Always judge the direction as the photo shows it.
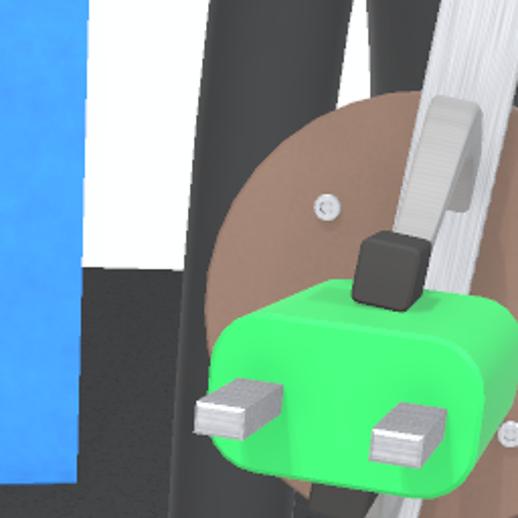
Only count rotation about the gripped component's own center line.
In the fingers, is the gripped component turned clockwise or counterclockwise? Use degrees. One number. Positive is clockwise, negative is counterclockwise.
-6
